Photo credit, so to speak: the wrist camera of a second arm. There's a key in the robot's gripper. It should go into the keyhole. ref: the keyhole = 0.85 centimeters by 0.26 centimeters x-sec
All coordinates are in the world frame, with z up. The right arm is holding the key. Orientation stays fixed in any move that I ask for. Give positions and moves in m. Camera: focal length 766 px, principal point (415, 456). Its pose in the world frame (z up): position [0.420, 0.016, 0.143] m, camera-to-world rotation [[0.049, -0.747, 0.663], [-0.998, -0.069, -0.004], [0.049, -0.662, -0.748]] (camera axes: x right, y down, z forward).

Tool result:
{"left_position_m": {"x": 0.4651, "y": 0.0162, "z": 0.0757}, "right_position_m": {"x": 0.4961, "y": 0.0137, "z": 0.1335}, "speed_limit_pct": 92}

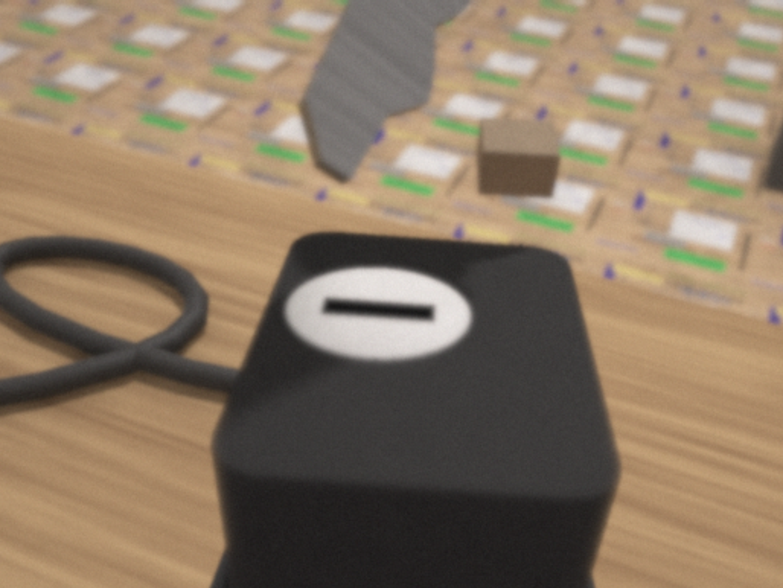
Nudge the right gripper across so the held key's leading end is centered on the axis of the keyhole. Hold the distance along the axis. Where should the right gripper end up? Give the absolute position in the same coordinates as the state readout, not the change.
{"x": 0.4941, "y": 0.0101, "z": 0.1338}
